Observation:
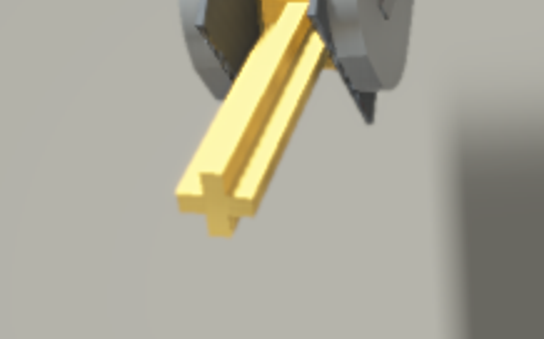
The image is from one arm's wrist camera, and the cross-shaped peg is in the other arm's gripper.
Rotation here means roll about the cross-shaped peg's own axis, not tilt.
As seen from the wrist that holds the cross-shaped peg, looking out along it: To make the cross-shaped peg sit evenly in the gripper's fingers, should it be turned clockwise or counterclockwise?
clockwise
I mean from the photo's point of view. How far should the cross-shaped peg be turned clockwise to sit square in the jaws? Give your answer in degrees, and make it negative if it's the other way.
-8
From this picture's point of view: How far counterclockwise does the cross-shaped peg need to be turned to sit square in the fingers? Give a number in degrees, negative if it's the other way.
8
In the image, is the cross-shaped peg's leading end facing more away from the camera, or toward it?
toward
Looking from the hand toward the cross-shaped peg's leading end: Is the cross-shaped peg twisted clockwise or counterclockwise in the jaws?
counterclockwise
